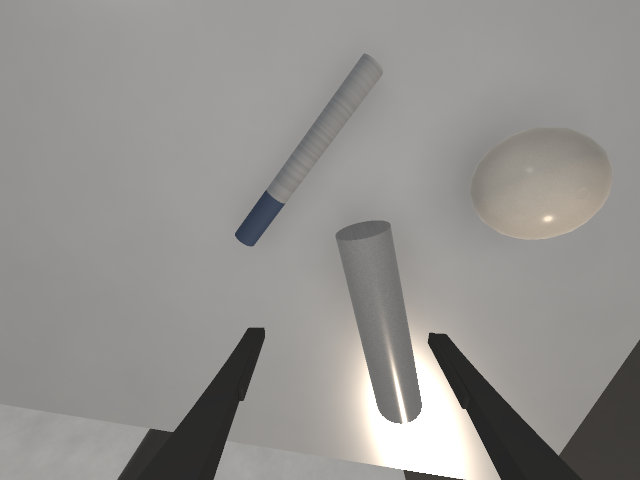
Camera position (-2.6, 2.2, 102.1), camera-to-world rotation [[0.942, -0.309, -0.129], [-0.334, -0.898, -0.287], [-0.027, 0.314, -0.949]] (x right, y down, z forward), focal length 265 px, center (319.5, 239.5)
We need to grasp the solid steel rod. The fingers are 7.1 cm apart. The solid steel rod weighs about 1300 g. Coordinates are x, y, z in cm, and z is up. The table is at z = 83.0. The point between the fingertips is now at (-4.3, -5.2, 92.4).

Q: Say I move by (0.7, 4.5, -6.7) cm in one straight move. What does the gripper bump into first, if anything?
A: Nothing
